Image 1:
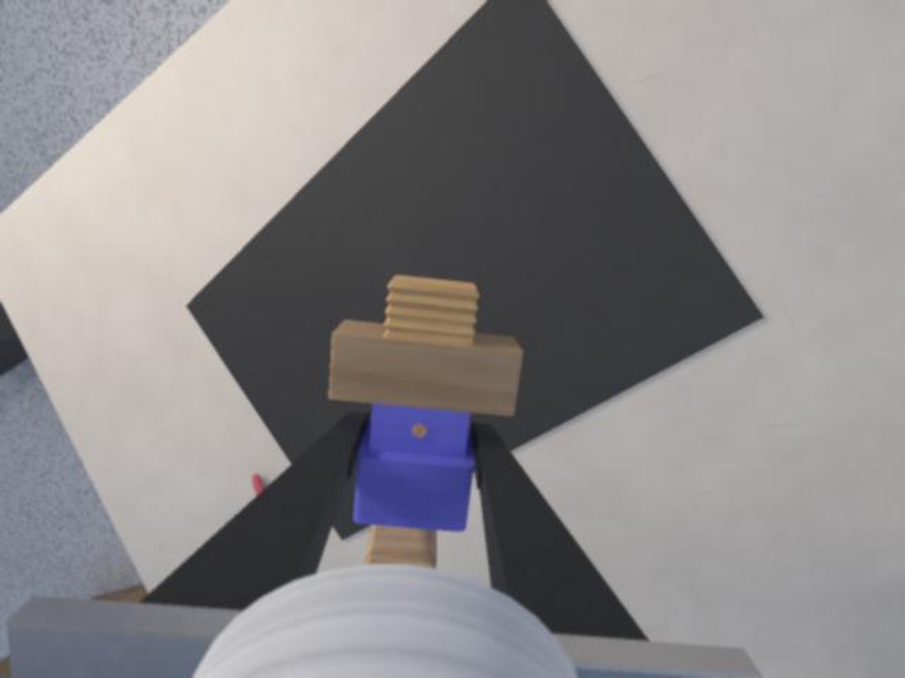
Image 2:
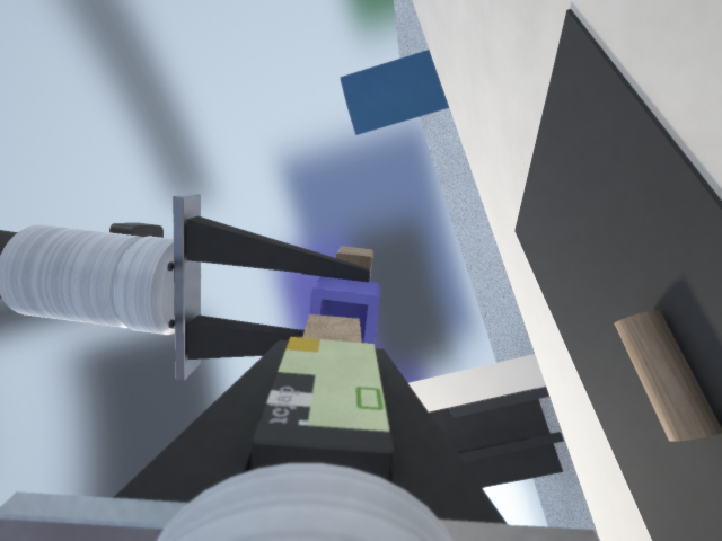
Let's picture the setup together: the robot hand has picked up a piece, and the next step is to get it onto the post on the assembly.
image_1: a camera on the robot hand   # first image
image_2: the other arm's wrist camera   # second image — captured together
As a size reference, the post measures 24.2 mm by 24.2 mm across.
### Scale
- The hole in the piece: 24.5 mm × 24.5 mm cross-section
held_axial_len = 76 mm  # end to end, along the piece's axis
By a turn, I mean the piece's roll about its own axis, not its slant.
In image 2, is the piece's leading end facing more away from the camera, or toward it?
Toward

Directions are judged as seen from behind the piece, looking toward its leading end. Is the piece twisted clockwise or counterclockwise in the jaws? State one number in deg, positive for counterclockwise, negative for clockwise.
0.0
